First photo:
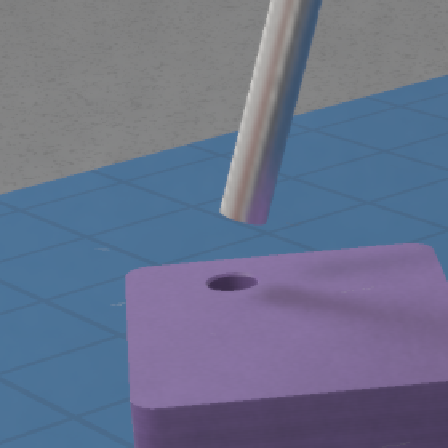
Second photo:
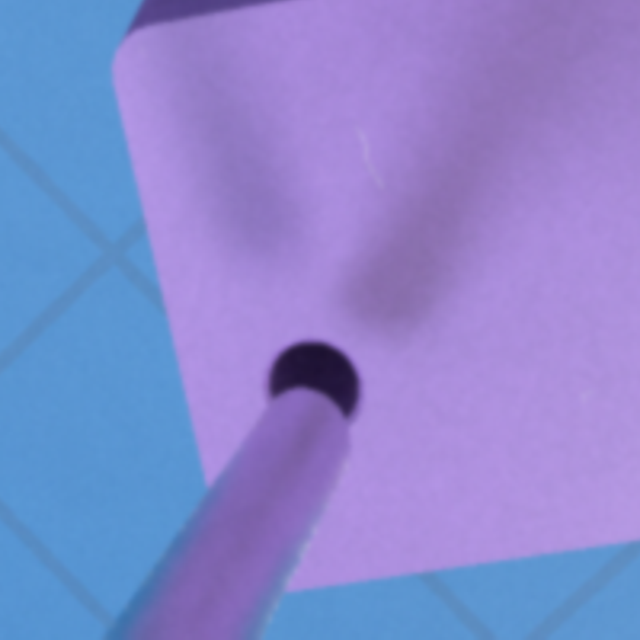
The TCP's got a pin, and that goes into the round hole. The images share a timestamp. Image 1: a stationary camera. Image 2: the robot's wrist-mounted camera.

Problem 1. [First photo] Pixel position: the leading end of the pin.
[243, 216]
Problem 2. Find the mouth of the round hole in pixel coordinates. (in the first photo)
[232, 281]
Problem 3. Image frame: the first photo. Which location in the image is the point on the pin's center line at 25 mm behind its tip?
[289, 30]
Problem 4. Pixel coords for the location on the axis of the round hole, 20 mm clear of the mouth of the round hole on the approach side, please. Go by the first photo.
[220, 135]
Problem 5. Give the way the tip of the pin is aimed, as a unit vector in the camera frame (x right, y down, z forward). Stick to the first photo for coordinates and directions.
[-0.25, 0.92, 0.31]
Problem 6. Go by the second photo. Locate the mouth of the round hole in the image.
[313, 388]
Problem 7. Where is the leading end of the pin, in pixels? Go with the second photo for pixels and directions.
[303, 443]
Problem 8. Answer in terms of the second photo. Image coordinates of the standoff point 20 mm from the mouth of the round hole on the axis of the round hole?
[282, 600]
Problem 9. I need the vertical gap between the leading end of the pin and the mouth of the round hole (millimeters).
9.0 mm
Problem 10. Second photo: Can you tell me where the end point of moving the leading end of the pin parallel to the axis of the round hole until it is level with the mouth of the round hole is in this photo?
[316, 359]
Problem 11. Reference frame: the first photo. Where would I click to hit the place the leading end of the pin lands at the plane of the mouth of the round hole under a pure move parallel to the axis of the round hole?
[248, 281]
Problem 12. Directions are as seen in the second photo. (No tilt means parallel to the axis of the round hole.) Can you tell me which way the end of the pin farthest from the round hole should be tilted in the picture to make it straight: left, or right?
Right
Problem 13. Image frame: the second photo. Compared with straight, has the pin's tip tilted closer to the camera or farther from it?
Farther from the camera.
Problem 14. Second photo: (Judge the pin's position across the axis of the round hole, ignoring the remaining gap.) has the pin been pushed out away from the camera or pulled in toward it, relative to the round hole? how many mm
pulled in toward the camera, 2.1 mm
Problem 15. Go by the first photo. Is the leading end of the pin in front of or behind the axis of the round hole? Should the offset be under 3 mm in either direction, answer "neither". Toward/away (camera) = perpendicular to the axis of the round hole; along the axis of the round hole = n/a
neither
